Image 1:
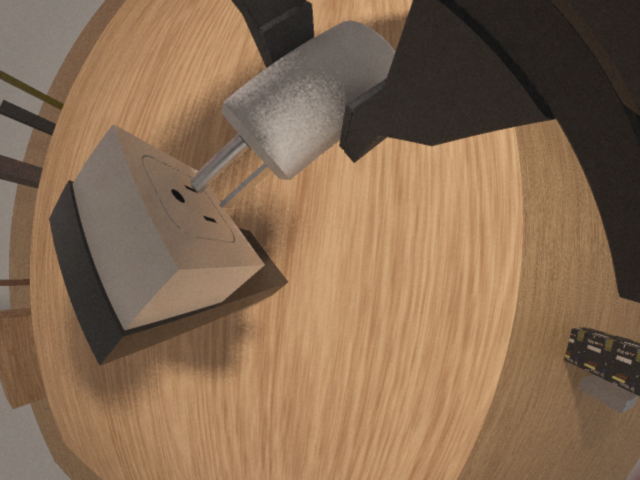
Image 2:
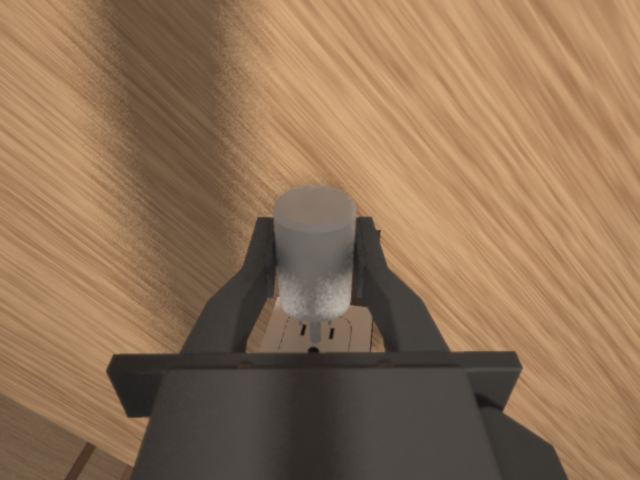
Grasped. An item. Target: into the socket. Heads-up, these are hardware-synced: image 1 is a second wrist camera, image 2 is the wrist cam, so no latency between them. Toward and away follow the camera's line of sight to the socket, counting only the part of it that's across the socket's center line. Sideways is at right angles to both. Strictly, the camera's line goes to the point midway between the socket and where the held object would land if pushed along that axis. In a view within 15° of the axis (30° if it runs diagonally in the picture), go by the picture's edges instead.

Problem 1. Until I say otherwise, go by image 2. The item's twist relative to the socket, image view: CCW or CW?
CCW
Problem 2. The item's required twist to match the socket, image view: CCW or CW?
CW
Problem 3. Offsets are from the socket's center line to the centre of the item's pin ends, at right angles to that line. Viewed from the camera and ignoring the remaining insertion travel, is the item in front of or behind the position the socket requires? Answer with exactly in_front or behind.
behind
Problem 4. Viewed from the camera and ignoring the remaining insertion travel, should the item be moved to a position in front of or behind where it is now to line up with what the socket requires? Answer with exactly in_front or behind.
in_front
